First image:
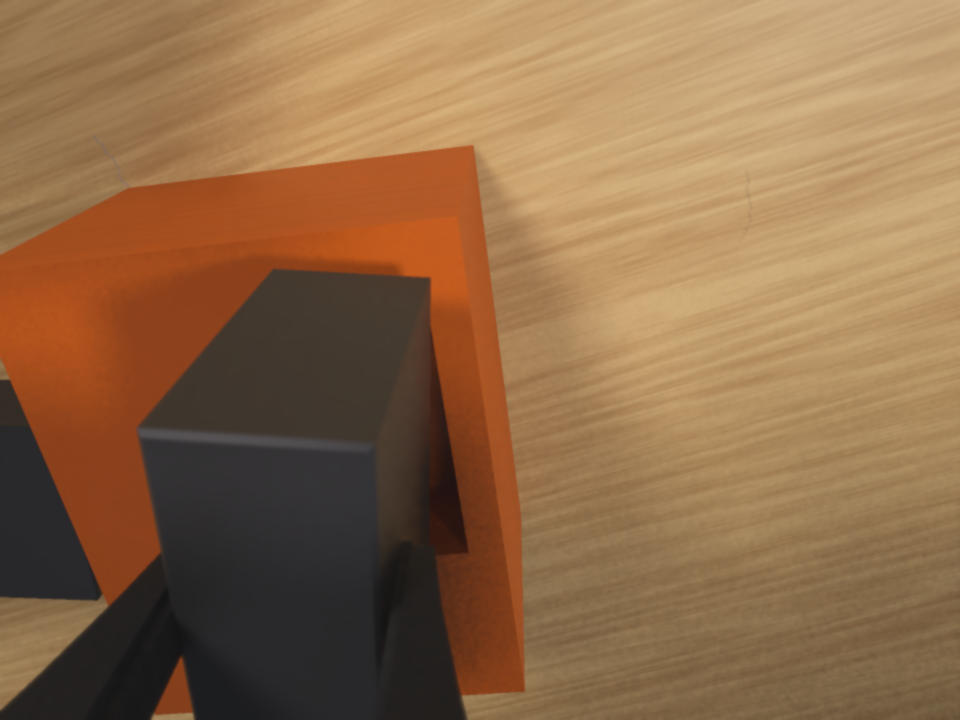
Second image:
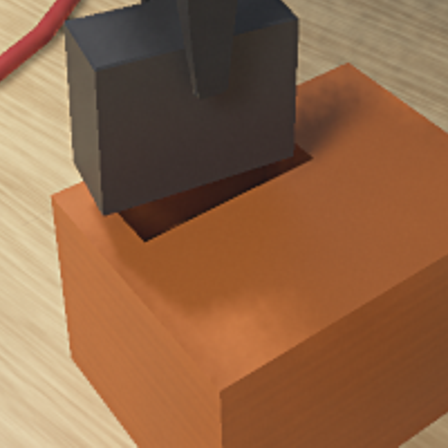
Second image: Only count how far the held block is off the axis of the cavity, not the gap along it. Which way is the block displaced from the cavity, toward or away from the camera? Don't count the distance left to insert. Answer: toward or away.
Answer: toward

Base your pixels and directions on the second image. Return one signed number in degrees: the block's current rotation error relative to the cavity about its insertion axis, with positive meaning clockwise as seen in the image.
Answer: 9

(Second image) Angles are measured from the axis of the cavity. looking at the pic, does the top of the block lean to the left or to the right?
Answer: right

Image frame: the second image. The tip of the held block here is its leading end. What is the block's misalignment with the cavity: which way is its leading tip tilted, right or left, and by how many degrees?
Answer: Left, 2 degrees

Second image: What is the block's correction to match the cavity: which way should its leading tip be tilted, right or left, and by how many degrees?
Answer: Right, 2 degrees

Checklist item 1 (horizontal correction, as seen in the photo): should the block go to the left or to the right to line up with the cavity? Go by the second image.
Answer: Right

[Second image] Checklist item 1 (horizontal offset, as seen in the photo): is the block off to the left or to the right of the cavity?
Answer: Left
